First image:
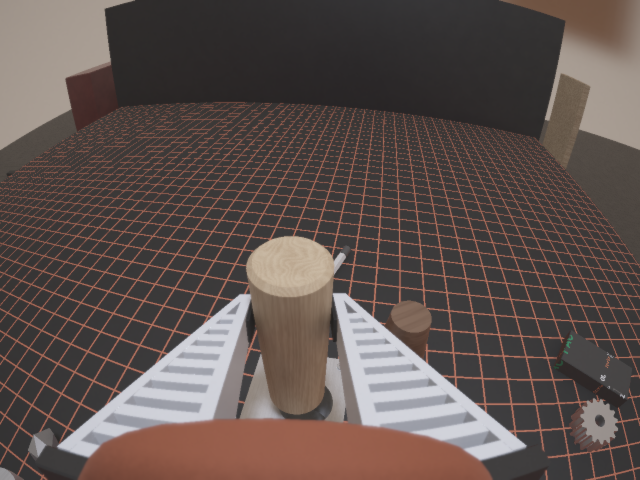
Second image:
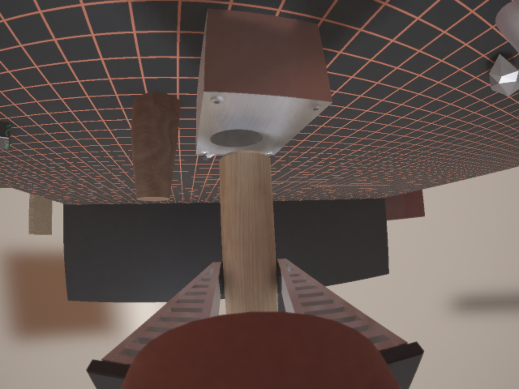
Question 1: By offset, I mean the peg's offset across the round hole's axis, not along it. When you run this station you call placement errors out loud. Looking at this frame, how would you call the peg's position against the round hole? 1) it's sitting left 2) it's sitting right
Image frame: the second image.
2
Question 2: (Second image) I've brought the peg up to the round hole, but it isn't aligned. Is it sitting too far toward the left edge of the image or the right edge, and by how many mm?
The right edge, 4.2 mm
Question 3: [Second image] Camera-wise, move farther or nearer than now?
Nearer
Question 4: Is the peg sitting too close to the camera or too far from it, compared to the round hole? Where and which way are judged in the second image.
Too far
